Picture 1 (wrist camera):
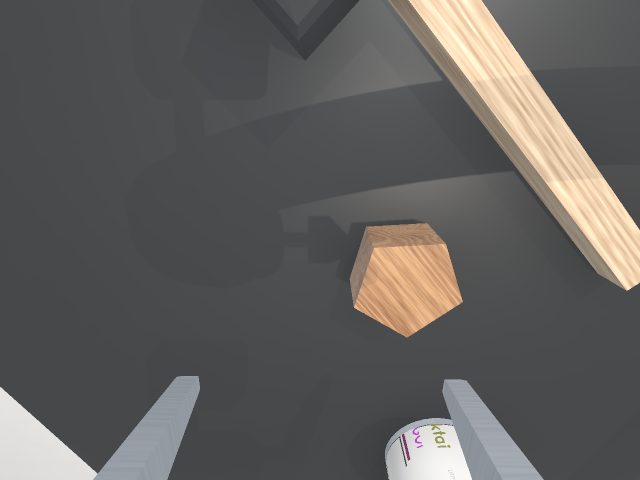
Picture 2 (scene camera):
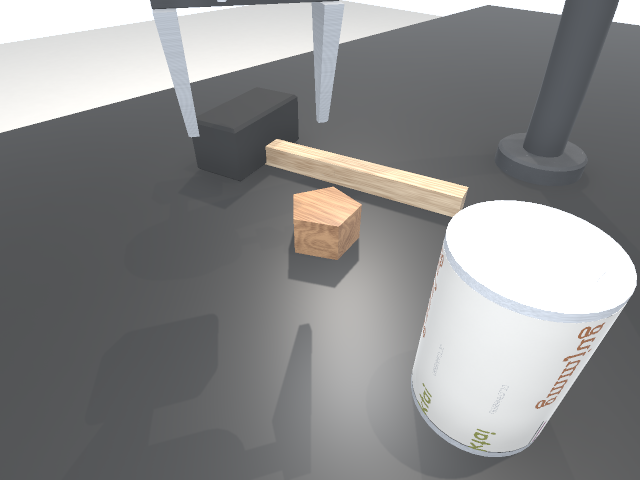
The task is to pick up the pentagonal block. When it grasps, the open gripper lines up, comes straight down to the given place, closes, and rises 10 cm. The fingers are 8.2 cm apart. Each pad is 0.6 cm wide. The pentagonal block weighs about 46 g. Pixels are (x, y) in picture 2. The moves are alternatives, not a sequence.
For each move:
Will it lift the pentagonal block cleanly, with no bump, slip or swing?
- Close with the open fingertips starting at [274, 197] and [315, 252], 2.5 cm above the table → No.
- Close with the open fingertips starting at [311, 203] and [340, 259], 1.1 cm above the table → Yes.
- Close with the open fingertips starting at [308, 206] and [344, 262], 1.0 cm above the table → Yes.
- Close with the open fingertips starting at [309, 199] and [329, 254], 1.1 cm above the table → Yes.
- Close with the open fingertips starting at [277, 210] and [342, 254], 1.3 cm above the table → Yes.
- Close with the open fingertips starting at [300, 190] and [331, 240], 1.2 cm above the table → No.
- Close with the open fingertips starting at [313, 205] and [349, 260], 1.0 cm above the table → Yes.
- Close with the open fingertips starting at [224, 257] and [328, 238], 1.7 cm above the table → No.
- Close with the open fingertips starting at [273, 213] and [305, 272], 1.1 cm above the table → No.
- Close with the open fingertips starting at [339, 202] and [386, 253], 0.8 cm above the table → No.
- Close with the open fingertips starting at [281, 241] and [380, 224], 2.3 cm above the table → No.
